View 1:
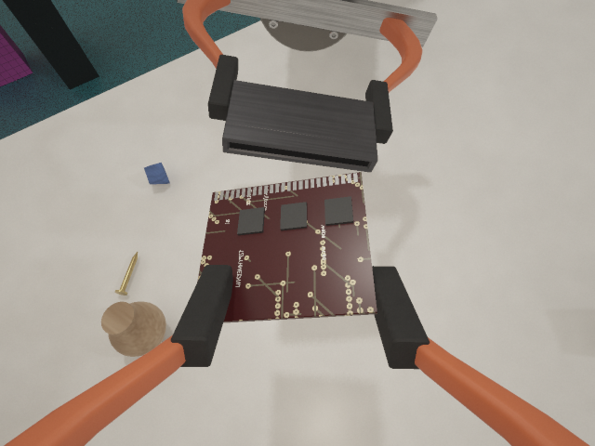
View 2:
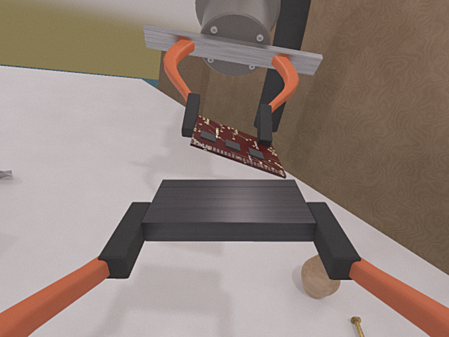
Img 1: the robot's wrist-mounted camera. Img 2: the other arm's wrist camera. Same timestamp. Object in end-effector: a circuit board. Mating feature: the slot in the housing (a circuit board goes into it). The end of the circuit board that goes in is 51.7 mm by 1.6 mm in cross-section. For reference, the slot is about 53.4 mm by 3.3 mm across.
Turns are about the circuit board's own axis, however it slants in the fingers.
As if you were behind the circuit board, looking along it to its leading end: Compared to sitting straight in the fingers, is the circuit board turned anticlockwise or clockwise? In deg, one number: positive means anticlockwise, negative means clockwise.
13

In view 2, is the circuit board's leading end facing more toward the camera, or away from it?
toward

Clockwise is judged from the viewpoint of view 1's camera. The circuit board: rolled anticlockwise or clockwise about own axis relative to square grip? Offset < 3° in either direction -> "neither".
anticlockwise

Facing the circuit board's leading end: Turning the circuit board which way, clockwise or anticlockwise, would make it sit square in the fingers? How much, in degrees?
anticlockwise, 13°

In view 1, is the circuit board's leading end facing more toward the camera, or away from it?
away
